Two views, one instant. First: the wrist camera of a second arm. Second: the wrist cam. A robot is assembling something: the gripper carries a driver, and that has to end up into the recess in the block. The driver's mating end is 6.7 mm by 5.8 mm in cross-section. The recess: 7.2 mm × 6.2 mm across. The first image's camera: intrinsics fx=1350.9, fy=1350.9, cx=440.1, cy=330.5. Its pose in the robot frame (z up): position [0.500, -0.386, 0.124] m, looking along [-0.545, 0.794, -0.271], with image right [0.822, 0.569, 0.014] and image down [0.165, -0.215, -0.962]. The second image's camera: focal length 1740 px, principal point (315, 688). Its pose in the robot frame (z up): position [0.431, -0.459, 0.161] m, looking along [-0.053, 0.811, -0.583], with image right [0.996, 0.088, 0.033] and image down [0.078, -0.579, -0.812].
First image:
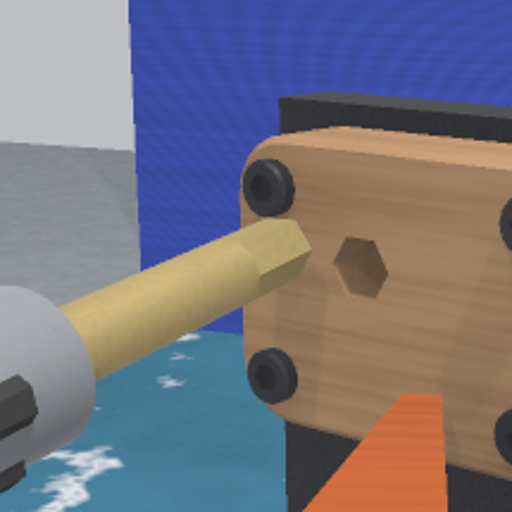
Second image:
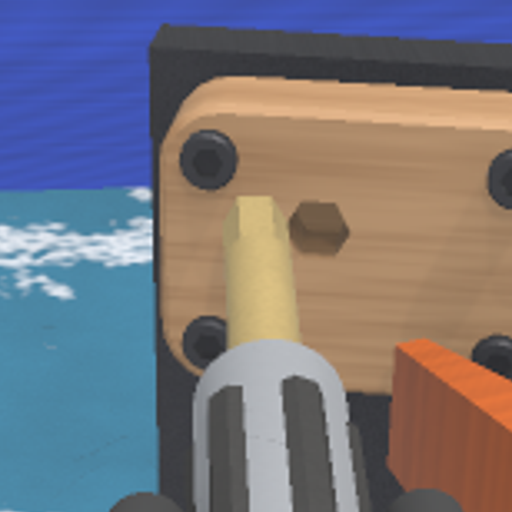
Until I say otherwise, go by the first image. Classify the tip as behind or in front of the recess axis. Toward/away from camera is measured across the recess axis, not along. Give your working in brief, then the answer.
The first image: tip at (285, 246), recess at (360, 268)
The second image: tip at (254, 220), recess at (317, 230)
Let g be the gap along the axis, d the offset away from the first image's camera, and s the offset downward in the first image
s ≈ -4.2 mm
In the first image it looks 6.6 mm out along the axis: 0.64 g + 0.77 d + 0.02 s = 6.6
In the second image it looks -6.5 mm across the axis (right is positive): -0.86 d + 0.51 s = -6.5
Solving: g = 4.3 mm, d = 5.1 mm
Answer: Behind
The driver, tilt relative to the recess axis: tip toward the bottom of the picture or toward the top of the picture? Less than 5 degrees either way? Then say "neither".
Up
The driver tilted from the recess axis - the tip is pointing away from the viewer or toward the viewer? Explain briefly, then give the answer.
If it were straight, the driver would be seen about 43° from end-on
It's seen about 36° from end-on
Its rear end leans 43 - 36 = 7° toward the viewer, so its tip points away from the viewer
Answer: Away
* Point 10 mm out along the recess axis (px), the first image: (295, 287)
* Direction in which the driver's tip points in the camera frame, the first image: [0.44, -0.31, 0.85]
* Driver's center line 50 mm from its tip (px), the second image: (276, 485)
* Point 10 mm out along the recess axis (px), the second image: (308, 266)
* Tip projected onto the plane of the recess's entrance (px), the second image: (259, 206)
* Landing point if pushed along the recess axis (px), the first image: (312, 239)
